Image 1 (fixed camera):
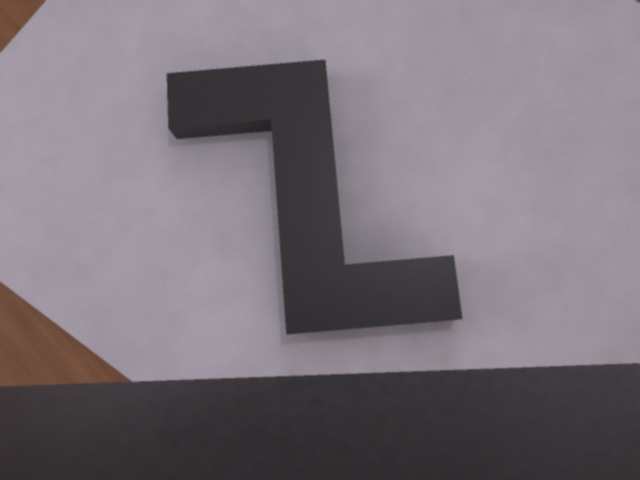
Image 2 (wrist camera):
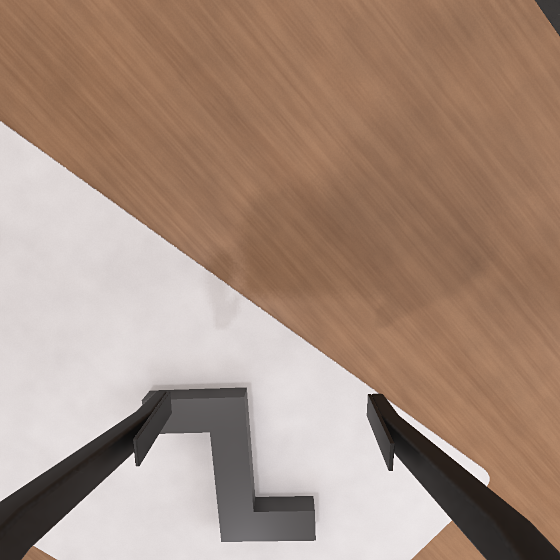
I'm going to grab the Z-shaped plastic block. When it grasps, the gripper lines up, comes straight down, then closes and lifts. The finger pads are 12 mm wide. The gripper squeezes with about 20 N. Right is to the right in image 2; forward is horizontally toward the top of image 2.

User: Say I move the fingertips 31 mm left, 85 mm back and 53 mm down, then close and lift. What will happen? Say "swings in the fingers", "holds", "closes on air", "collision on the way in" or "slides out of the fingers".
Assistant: holds
